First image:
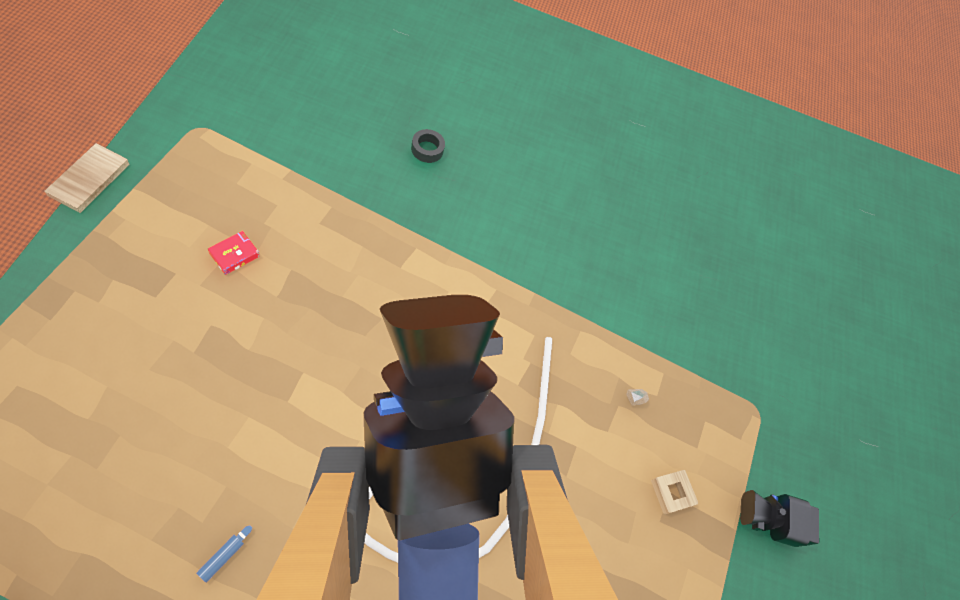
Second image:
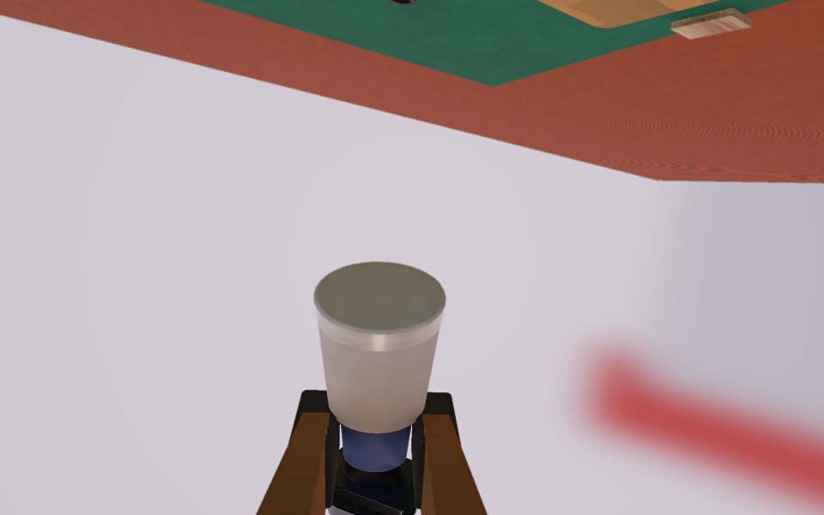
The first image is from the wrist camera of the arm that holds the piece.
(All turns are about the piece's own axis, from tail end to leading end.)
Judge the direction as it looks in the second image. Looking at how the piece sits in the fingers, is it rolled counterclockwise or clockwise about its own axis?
Clockwise

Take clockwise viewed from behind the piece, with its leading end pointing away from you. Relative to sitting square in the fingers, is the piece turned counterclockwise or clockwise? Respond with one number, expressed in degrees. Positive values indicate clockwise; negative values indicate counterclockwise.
-19.4

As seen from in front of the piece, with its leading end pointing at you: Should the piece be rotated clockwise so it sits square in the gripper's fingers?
No

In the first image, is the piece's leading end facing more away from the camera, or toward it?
Away
